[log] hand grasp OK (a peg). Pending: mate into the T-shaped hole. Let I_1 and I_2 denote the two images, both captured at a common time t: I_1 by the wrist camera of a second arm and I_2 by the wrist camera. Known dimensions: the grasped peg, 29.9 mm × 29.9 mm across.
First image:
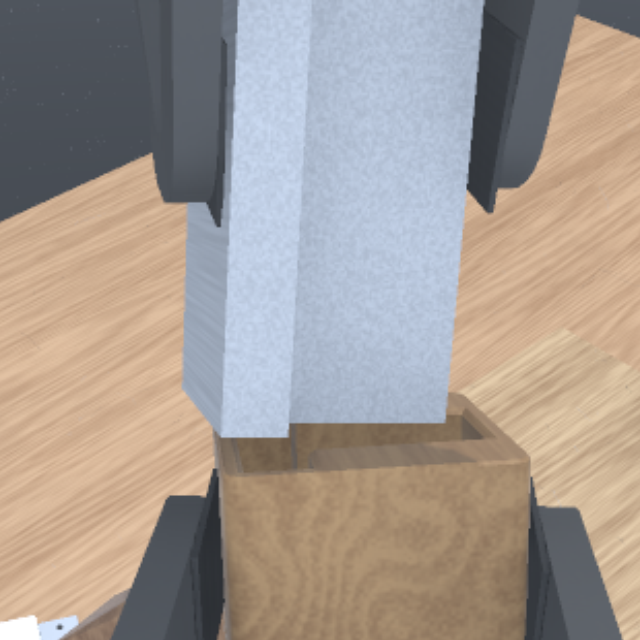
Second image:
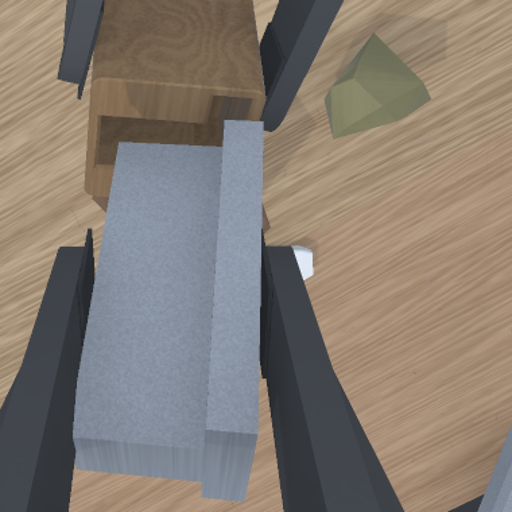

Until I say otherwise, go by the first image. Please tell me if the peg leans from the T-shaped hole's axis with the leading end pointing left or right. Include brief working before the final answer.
Leading end at (315, 411)
30 mm back along its center line: (329, 167)
If it were straight, that would be at (307, 168)
The difference has a component of 22.1 px right
At about 8.3 px/mm, that's 22.1 / 8.3 = 2.7 mm
Its rear end leans asin(2.7 / 30) = 5° that way, so its leading end points left
=> Left
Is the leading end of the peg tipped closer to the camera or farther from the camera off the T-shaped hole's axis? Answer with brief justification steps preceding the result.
If it were straight, the peg would be seen about 76° from end-on
It's seen about 79° from end-on
Its rear end leans 79 - 76 = 3° farther from the camera, so its leading end points closer to the camera
=> Closer
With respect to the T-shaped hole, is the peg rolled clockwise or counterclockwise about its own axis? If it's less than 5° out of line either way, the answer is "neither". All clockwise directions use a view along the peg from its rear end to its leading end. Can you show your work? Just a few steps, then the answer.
Across its leading end, its midline runs from (199, 410) to (425, 411)
Matched to the T-shaped hole, that would run from (198, 407) to (429, 415)
So it's rolled about 8° counterclockwise
=> Counterclockwise
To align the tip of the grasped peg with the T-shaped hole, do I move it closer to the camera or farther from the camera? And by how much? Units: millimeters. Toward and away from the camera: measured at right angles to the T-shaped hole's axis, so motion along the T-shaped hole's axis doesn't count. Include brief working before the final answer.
The first image: leading end at (315, 411), T-shaped hole at (356, 429)
The second image: leading end at (188, 168), T-shaped hole at (169, 148)
Let g be the gap along the axis, d the offset away from the first image's camera, and s the offset to the right in the first image
s ≈ -5.2 mm
In the first image it looks 2.5 mm out along the axis: 0.97 g + 0.25 d = 2.5
In the second image it looks 4.4 mm out along the axis: 0.7 g + 0.68 d - 0.19 s = 4.4
Solving: g = 1.7 mm, d = 3.2 mm
=> 3.2 mm closer
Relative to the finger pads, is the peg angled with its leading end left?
Yes
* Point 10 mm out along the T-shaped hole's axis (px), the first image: (355, 350)
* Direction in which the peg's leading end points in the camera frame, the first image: [-0.05, 0.96, 0.28]
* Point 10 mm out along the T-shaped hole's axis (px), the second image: (169, 182)
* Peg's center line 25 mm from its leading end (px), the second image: (179, 260)
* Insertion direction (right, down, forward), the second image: [0.03, -0.78, 0.62]
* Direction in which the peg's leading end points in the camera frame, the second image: [0.12, -0.79, 0.60]
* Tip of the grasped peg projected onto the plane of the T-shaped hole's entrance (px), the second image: (188, 162)
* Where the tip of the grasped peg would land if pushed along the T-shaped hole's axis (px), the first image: (315, 424)
